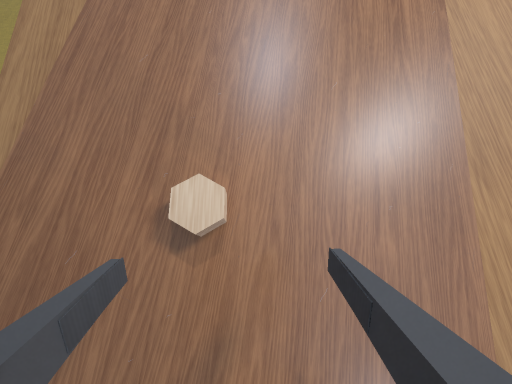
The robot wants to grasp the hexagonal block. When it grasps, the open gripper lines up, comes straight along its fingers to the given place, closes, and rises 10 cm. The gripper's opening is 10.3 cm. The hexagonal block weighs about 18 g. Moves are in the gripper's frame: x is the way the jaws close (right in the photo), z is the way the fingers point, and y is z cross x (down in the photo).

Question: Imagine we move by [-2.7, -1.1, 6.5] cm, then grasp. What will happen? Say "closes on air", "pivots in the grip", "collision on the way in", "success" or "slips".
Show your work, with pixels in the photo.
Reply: Open fingertips: [131, 209] and [264, 204]
Their height above the table: 1.4 cm
Way in: clear.
The fingers overlap it by 1.2 cm from their tips.
Width at the pads: 4.0 cm
Once gripped, the pads press on it head-on.
Weight: about 18 g
Center of mass: [200, 205]
The pads can hold that.
Answer: success
